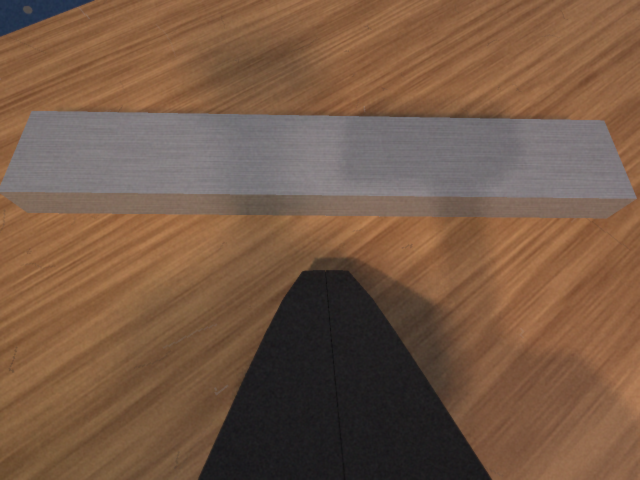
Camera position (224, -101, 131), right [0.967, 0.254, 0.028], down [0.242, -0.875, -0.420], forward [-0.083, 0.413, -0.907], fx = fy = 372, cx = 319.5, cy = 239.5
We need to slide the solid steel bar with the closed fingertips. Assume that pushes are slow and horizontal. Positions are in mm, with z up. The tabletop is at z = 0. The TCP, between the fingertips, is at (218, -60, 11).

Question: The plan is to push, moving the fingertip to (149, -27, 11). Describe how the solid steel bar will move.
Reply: It slides, and turns clockwise by about 10° (seen from above).

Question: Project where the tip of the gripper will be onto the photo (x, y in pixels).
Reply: (173, 157)
